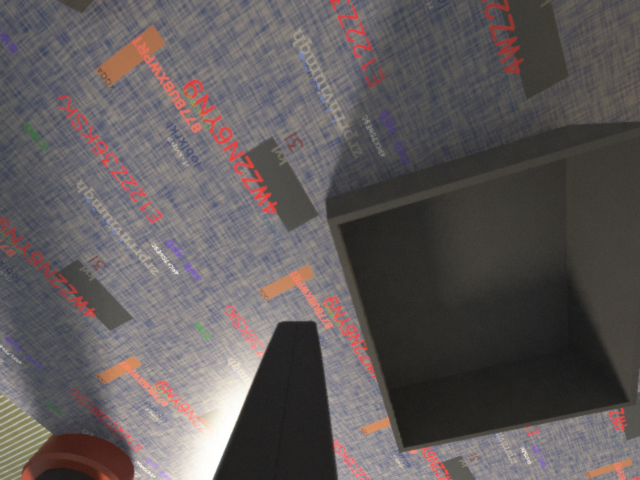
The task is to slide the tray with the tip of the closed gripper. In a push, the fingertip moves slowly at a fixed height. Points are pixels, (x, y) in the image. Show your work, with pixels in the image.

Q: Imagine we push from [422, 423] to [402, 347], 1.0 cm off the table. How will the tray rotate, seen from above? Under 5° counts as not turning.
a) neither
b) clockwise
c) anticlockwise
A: Center of mass: [471, 293]
Looking along the push, its line passes 5.3 cm left of the center of mass.
Pushing on the left turns it clockwise.
Answer: b
